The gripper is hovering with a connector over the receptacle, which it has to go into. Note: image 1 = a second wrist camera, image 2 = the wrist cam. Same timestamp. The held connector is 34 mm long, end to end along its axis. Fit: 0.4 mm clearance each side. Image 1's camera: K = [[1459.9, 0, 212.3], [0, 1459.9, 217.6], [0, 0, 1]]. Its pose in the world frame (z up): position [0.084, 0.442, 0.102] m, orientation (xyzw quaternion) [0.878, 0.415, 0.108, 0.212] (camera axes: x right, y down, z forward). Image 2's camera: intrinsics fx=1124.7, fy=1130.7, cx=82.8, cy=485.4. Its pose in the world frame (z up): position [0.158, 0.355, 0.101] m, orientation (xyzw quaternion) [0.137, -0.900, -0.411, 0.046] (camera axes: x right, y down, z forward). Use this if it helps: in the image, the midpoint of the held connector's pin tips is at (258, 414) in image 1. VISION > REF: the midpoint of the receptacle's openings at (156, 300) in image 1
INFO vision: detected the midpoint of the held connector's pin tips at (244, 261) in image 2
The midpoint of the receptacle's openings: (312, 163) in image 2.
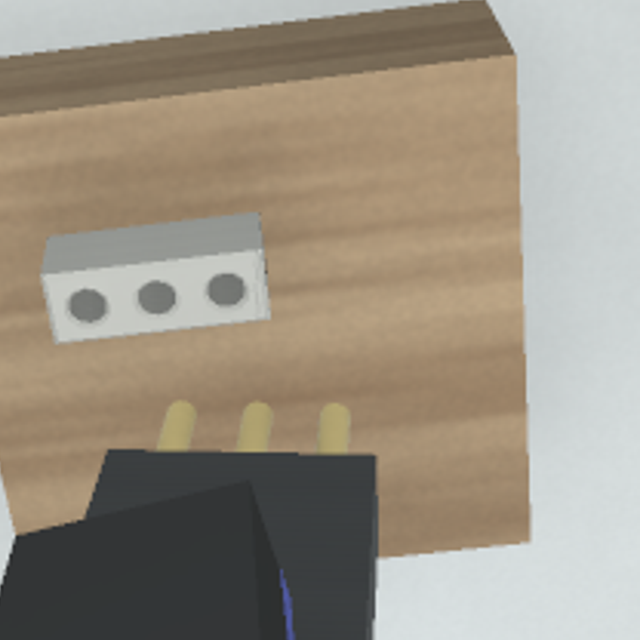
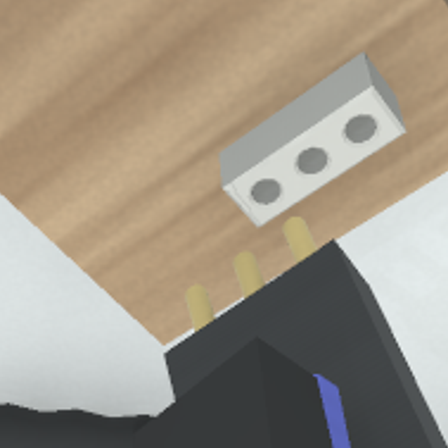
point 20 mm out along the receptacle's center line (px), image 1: (150, 470)
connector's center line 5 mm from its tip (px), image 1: (249, 459)
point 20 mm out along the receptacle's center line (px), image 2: (338, 305)
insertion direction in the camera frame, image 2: [0.03, -0.75, 0.66]
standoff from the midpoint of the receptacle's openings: 11.6 mm
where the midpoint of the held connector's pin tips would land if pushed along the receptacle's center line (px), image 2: (236, 183)
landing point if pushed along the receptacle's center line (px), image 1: (251, 322)
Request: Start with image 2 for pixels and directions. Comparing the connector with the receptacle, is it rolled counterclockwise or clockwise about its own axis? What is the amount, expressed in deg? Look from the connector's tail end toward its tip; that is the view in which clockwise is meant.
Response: clockwise, 3 degrees
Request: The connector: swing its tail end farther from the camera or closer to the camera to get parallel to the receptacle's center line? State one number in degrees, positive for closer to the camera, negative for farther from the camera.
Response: -2
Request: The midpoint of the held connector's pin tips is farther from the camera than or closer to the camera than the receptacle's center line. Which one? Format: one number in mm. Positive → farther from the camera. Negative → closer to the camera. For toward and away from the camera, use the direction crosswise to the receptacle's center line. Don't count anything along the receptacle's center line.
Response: +0.6
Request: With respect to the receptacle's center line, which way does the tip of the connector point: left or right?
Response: left
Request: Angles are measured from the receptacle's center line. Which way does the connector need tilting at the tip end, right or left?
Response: Right
